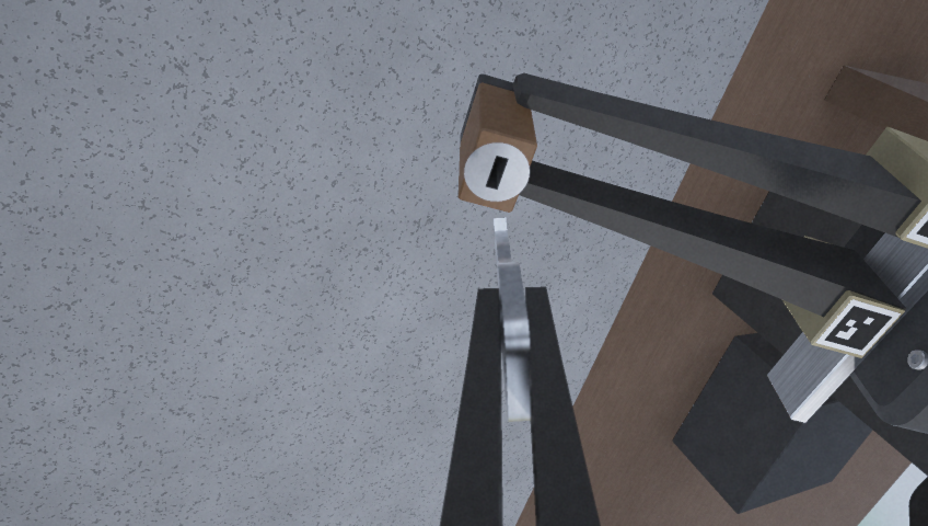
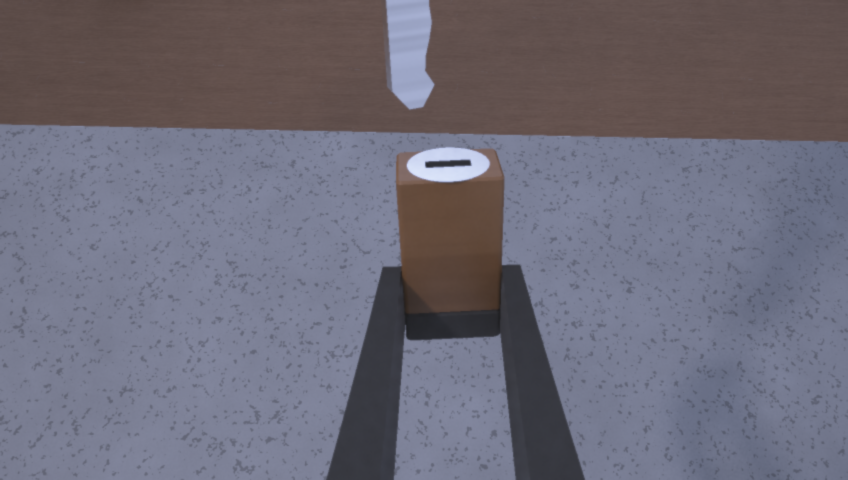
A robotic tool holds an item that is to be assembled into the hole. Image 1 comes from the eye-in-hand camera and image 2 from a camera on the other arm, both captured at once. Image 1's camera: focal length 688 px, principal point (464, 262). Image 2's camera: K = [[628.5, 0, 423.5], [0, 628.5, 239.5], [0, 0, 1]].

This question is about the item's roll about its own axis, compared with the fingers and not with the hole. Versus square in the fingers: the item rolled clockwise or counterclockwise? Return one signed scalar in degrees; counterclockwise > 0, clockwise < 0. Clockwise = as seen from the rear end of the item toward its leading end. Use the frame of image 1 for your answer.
0
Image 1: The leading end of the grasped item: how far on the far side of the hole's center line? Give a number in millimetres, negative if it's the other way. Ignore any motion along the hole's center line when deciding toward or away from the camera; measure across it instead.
5
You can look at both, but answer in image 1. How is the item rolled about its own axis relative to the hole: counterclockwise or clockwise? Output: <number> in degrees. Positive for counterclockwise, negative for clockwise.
20
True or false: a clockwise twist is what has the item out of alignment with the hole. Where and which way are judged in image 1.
False
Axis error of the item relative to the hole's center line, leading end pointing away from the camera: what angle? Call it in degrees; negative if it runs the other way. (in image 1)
-1
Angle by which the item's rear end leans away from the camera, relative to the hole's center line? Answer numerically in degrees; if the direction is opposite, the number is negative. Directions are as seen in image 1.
1
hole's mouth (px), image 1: (496, 172)
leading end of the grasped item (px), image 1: (499, 222)
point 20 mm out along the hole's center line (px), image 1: (500, 226)
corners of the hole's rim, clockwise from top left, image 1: (496, 155), (508, 158), (497, 189), (485, 186)
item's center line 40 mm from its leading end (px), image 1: (517, 373)
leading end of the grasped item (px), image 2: (413, 105)
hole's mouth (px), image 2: (448, 163)
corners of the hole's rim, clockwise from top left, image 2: (424, 161), (470, 159), (471, 166), (425, 168)
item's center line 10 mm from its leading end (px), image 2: (410, 35)
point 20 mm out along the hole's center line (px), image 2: (445, 32)
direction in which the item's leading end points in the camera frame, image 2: [0.04, 0.84, 0.54]
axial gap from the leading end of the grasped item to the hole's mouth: 10 mm
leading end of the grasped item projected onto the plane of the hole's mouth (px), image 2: (416, 170)
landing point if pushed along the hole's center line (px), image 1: (497, 196)
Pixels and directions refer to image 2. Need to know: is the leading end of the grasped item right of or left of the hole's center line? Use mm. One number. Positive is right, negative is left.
-5
